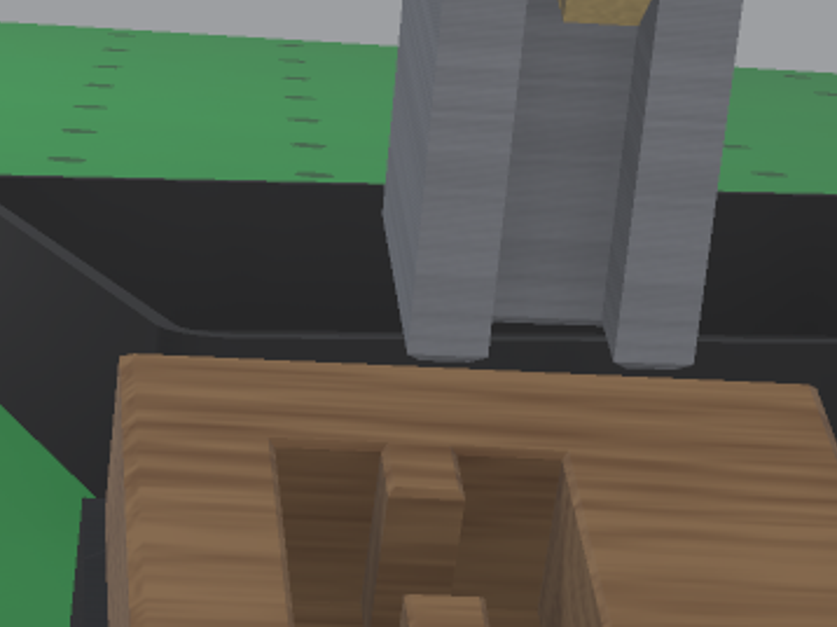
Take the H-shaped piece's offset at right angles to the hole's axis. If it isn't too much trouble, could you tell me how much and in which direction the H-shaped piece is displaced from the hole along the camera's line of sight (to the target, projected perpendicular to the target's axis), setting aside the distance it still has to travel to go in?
0.9 mm away from the camera

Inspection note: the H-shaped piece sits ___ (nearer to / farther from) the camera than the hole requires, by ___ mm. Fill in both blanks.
Farther from, 0.9 mm

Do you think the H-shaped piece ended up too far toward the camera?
No

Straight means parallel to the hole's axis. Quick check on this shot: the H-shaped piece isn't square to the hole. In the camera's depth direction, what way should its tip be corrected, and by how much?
Away from the camera, 4°

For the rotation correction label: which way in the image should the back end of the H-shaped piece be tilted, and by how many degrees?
Right, 2°

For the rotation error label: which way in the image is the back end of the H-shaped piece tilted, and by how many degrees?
Left, 2°

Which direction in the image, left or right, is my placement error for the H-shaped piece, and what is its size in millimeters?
Right, 4.6 mm
